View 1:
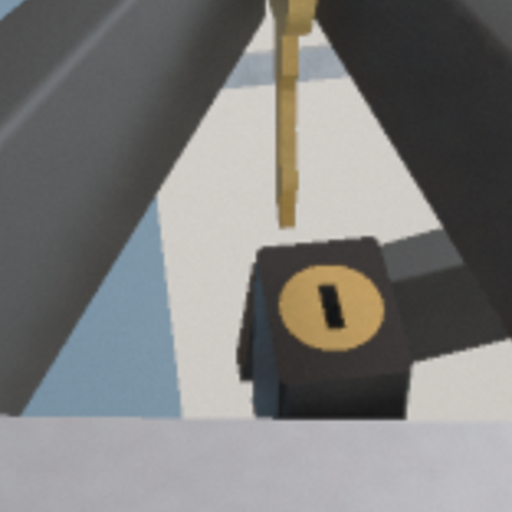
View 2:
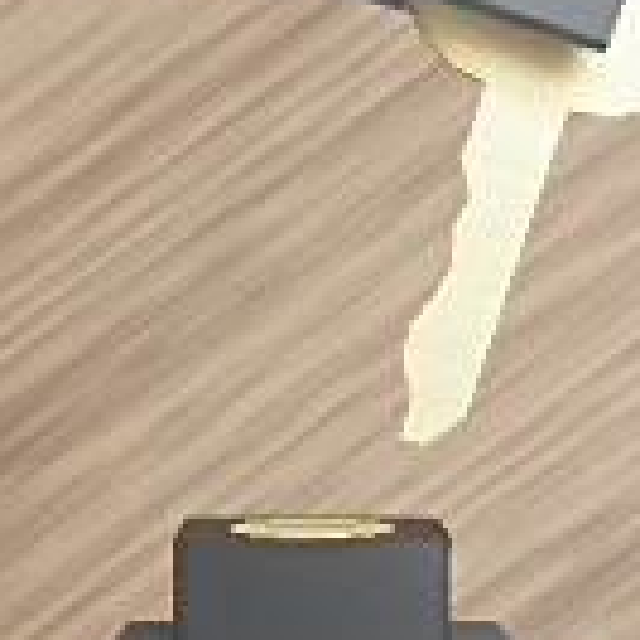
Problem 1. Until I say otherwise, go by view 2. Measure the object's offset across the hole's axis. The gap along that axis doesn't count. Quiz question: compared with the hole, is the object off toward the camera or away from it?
Away from it
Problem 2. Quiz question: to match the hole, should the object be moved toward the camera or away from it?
Toward it
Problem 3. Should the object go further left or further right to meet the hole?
left
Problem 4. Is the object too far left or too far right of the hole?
right
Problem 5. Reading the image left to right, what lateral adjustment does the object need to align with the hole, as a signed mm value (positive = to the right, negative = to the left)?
-7 mm
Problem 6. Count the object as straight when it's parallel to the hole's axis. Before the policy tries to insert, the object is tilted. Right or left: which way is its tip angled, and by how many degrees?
Left, 18.0 degrees
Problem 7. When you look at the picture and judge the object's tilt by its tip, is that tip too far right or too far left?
The tip is too far left.
